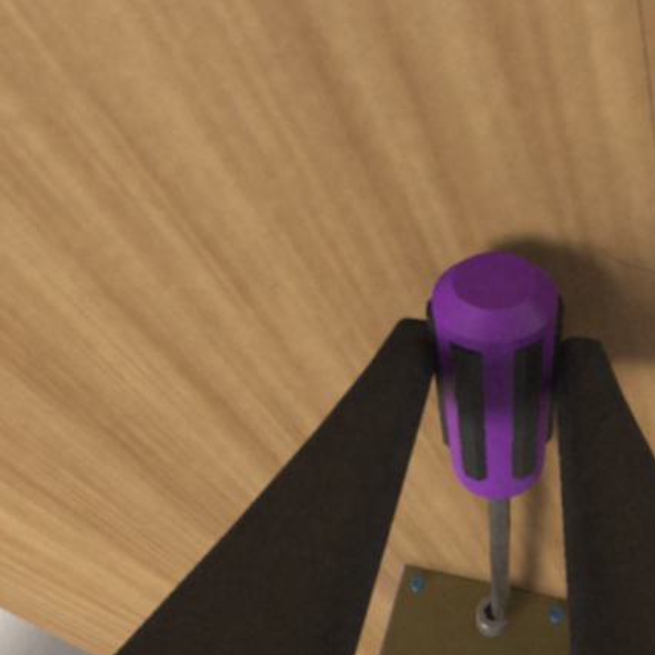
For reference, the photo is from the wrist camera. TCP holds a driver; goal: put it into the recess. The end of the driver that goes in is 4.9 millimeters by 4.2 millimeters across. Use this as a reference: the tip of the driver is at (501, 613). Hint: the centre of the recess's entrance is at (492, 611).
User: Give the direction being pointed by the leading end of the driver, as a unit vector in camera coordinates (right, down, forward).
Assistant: [0.03, 0.72, 0.70]
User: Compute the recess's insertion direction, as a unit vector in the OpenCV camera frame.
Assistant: [-0.02, 0.71, 0.70]
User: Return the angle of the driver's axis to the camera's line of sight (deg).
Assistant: 18 degrees
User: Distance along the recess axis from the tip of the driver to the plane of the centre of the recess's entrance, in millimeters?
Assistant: 1 mm
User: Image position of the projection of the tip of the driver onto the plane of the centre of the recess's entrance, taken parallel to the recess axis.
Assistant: (500, 615)
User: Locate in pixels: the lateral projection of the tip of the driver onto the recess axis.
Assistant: (493, 610)
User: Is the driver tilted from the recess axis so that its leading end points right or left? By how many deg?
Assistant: Right, 3 degrees
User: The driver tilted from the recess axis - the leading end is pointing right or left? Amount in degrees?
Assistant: Right, 3 degrees
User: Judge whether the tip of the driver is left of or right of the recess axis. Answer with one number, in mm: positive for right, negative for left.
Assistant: 2
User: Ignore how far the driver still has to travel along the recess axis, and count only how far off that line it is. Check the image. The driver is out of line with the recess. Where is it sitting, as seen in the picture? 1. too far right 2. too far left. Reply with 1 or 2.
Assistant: 1
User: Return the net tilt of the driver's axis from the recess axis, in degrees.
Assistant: 3 degrees
